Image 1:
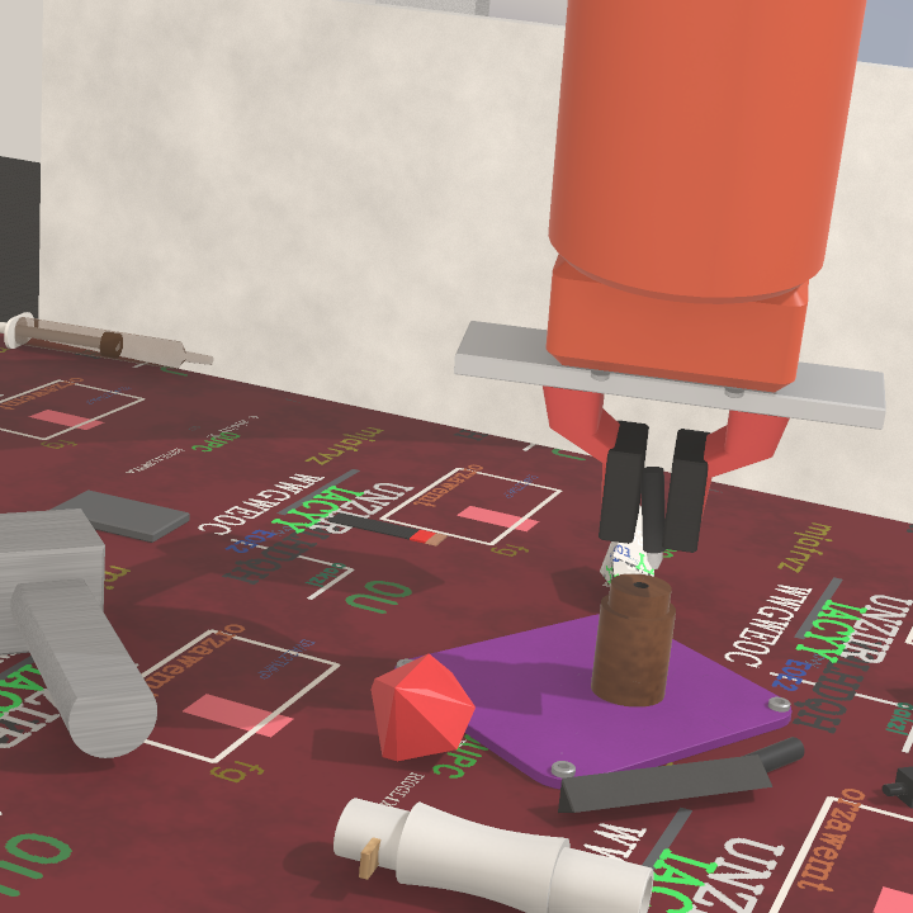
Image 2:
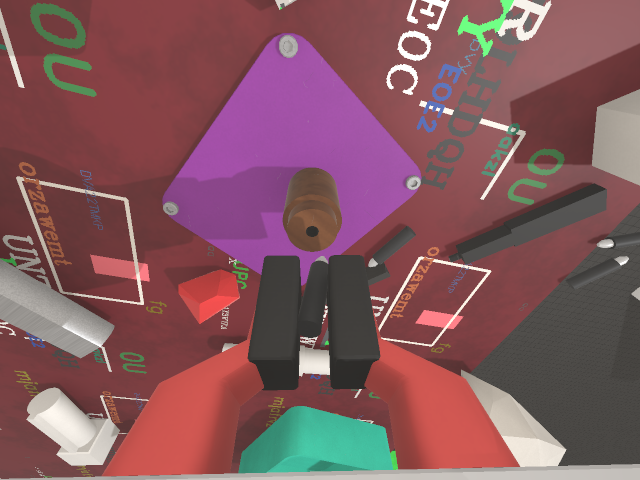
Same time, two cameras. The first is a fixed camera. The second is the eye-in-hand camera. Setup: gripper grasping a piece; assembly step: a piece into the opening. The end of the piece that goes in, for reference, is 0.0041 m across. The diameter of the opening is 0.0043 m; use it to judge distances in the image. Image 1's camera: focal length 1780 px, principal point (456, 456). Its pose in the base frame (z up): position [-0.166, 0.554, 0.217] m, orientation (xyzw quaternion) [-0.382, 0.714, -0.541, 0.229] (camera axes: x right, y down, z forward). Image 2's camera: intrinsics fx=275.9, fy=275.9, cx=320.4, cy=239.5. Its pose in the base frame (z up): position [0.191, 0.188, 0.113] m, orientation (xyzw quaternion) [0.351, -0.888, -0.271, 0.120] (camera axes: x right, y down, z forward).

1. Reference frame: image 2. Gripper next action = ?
Swing the piece's rear end 8.4 degrees right, pivoting on its leading end. Shift the piece 3 mm left and 5 mm to the near side. Then slide it straight in.
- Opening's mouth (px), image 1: (641, 585)
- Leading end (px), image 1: (655, 568)
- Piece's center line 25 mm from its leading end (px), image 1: (652, 480)
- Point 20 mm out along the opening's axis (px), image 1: (649, 517)
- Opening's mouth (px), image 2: (312, 231)
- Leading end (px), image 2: (322, 258)
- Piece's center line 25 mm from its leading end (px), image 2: (310, 319)
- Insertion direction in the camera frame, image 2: [-0.02, -0.57, 0.82]
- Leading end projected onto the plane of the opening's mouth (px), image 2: (321, 244)
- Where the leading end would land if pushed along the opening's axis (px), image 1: (651, 593)
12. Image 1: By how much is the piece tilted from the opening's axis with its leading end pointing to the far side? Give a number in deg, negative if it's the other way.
-0.7
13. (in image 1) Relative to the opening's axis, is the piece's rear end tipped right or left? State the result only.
Left
